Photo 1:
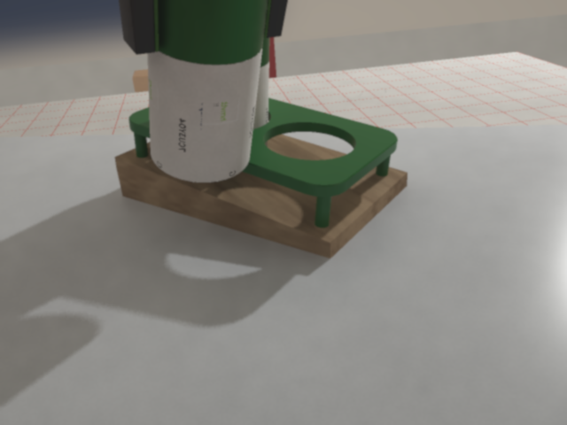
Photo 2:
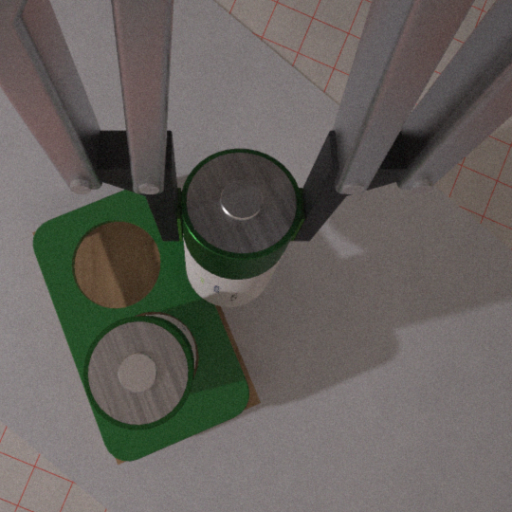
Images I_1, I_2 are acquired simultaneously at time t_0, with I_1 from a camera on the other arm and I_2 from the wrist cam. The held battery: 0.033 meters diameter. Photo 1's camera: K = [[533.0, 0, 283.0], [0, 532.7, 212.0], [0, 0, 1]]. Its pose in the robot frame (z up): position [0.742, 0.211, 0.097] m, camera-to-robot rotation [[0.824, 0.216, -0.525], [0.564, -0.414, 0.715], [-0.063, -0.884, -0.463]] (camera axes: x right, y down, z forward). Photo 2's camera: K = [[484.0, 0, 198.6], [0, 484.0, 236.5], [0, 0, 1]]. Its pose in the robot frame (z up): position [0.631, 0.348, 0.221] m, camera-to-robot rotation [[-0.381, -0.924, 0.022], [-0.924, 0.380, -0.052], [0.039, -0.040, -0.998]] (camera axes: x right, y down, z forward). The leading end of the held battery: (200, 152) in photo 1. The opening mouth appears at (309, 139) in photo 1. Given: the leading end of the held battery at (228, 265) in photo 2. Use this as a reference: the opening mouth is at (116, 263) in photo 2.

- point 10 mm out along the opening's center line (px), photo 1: (311, 114)
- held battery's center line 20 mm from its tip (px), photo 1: (203, 100)
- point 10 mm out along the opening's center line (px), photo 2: (111, 261)
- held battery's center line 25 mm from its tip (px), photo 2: (232, 244)
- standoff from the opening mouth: 4.2 mm
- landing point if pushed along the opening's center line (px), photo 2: (227, 266)
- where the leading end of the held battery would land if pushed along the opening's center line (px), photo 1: (201, 163)
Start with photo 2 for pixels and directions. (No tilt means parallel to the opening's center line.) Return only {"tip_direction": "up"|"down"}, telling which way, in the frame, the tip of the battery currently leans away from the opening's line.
{"tip_direction": "down"}
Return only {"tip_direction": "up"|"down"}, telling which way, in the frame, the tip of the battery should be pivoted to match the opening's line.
{"tip_direction": "up"}
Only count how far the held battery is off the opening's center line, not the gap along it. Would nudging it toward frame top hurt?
No
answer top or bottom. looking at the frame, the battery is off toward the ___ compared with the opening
bottom
